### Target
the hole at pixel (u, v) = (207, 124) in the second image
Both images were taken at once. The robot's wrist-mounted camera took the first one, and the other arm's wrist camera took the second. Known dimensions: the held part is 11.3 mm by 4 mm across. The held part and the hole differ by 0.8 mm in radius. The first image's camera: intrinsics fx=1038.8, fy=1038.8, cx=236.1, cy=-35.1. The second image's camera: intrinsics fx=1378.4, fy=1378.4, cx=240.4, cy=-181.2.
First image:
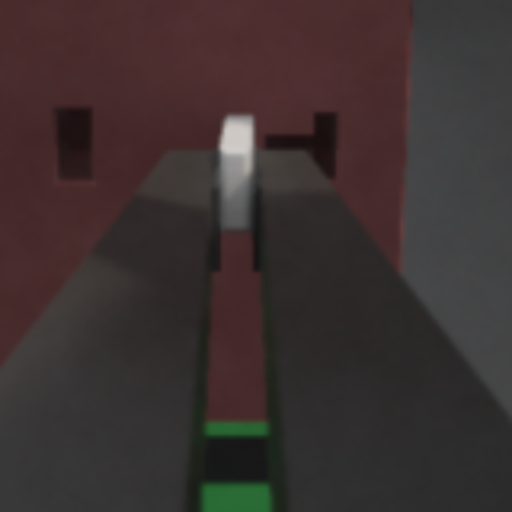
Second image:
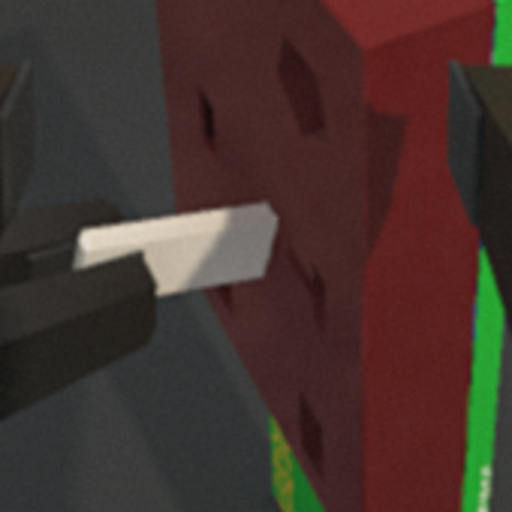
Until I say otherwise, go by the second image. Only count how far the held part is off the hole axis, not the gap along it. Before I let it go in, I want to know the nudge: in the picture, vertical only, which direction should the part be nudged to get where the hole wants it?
Up

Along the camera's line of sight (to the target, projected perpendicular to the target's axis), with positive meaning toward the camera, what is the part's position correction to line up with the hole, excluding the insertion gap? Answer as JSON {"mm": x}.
{"mm": -18.0}

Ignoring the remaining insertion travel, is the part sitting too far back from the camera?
No.

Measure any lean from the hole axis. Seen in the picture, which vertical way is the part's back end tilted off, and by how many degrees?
Up, 11.2°

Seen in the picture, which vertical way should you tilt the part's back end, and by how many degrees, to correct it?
Down, 11.2°

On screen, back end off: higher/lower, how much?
Higher, 11.2°

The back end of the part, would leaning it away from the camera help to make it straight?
Yes

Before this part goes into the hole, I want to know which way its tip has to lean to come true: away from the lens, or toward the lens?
Toward the lens

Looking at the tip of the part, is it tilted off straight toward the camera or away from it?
Away
